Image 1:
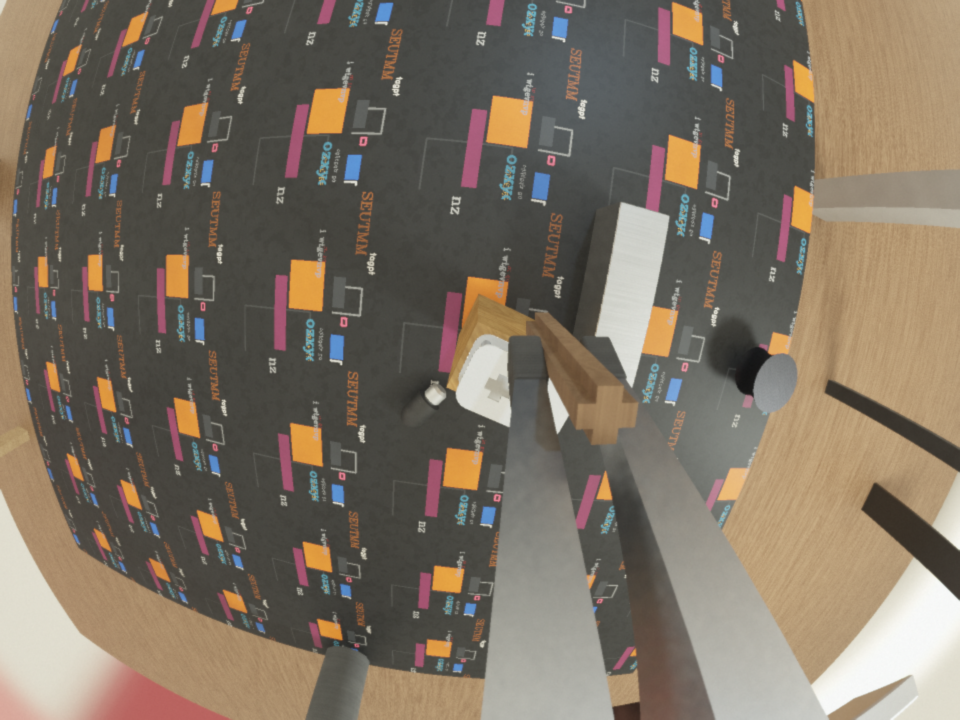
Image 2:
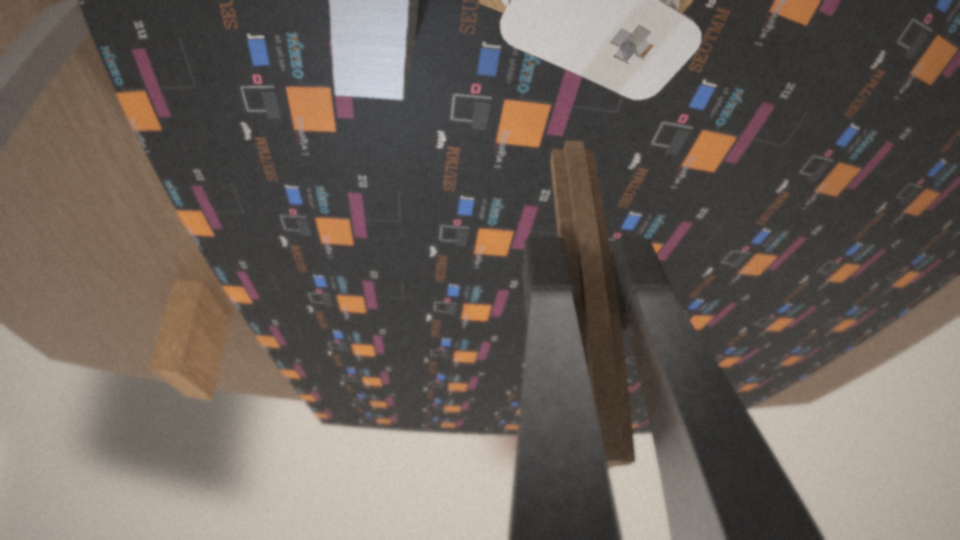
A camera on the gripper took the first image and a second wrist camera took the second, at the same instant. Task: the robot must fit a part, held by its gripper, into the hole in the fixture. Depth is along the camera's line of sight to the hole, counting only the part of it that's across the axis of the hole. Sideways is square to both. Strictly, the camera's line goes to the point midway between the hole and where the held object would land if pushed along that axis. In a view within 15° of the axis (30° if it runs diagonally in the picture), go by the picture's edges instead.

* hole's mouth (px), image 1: (499, 388)
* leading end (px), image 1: (541, 327)
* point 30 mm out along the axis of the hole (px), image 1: (502, 415)
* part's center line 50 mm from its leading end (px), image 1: (568, 363)
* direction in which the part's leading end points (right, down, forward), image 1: [0.00, -0.27, 0.96]
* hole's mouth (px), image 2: (633, 44)
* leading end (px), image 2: (571, 155)
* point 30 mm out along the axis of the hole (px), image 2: (660, 117)
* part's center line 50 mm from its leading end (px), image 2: (591, 314)
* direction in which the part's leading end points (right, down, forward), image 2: [0.00, -0.85, 0.52]
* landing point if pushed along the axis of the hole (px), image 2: (566, 122)
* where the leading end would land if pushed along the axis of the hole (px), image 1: (536, 320)
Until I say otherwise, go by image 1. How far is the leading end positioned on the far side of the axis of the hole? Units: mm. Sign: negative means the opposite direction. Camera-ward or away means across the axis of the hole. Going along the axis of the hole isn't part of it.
-23
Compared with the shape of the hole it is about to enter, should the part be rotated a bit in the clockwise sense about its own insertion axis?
Yes
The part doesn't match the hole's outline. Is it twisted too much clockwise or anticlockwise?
anticlockwise
